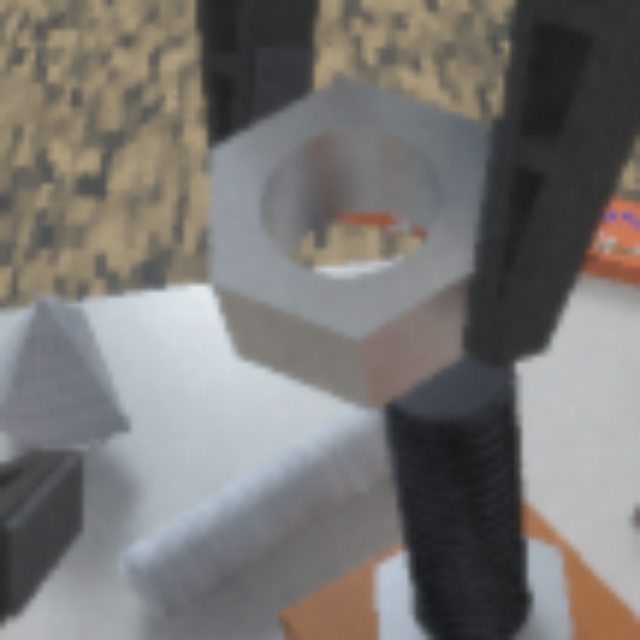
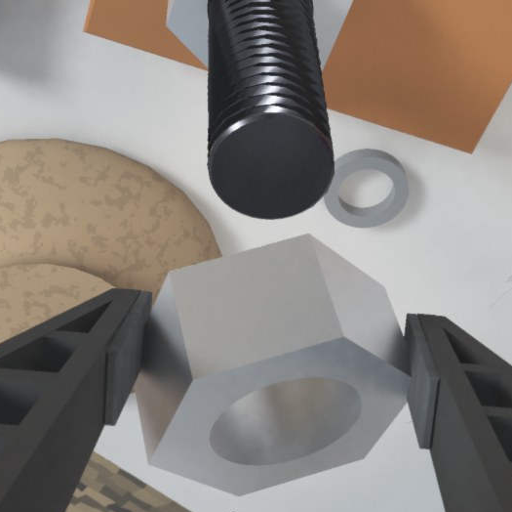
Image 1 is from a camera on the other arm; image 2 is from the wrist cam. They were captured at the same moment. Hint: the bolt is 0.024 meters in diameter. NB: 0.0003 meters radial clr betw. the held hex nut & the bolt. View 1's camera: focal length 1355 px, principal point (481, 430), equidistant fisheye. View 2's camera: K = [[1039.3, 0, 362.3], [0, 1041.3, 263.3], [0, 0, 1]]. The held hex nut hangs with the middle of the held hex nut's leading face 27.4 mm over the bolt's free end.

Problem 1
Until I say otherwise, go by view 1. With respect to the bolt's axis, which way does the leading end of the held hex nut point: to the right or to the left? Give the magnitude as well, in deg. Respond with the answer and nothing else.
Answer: 0°

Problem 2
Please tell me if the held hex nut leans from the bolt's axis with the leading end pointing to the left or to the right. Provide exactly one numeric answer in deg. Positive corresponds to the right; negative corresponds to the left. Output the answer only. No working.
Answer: 0

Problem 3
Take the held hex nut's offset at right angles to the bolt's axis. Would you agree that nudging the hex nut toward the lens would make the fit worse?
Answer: Yes

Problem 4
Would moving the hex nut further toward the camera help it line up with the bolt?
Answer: No

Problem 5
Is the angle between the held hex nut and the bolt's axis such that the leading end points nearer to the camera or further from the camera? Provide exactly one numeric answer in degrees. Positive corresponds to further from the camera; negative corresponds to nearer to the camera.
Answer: 16
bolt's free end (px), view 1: (445, 369)
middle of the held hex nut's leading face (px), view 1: (364, 280)
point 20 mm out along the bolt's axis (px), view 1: (435, 279)
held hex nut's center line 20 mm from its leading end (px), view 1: (351, 200)
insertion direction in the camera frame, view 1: [0.06, 0.67, 0.74]
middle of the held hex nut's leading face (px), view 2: (258, 321)
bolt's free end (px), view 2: (271, 170)
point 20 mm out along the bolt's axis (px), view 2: (276, 237)
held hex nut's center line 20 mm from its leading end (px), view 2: (286, 421)
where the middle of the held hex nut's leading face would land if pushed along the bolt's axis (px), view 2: (254, 224)
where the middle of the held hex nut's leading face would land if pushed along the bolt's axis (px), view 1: (385, 406)

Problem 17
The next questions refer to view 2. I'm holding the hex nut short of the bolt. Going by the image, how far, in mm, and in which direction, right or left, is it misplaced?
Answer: 3.8 mm, left

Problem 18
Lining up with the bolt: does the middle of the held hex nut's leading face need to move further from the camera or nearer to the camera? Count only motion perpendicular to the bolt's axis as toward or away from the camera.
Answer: nearer

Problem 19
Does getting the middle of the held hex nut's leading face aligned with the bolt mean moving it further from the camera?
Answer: no
